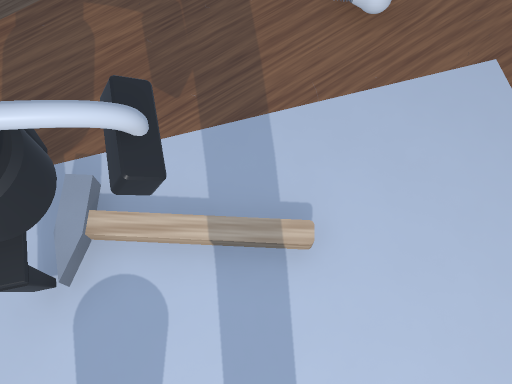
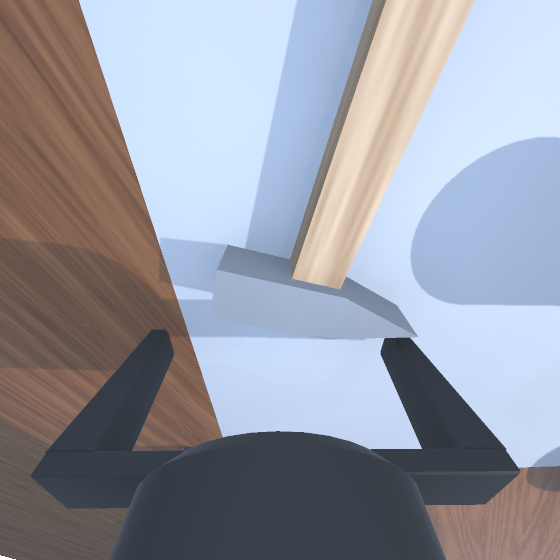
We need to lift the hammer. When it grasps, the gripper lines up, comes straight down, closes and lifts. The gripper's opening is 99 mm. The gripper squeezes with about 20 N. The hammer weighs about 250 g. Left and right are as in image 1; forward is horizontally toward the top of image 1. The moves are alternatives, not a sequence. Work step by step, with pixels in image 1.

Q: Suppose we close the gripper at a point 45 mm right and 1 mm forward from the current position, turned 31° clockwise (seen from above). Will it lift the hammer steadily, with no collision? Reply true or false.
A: Open fingertips: [70, 277] and [126, 159]
Their height above the table: 9 mm
Way in: a finger hits the hammer at [58, 281].
Answer: false

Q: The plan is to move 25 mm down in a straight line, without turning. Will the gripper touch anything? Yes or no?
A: Path of the gripper's tip: [40, 216] to [53, 225]
Height above the table: 9 mm to -16 mm
After 9 mm, a finger hits the table at [57, 280].
Answer: Yes

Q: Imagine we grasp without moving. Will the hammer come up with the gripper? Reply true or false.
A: Open fingertips: [37, 157] and [44, 280]
Their height above the table: 9 mm
Way in: clear.
Between the pads: nothing. They close 5 mm to the side of it.
Answer: false

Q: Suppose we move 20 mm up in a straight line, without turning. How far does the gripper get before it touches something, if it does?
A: Path of the gripper's tip: [40, 216] to [28, 207]
Height above the table: 9 mm to 29 mm
Nothing is in the way.
Answer: All the way

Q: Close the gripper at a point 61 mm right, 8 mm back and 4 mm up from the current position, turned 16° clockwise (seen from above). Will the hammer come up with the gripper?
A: Open fingertips: [106, 292] and [128, 164]
Their height above the table: 13 mm
Way in: clear.
The fingers overlap it by 3 mm from their tips.
Width at the pads: 18 mm
Once gripped, the pads press on it head-on.
Weight: about 250 g
Center of mass: [91, 221], 22 mm horizontally from the middle of where it's gripped
The pads can hold that.
Answer: Yes.
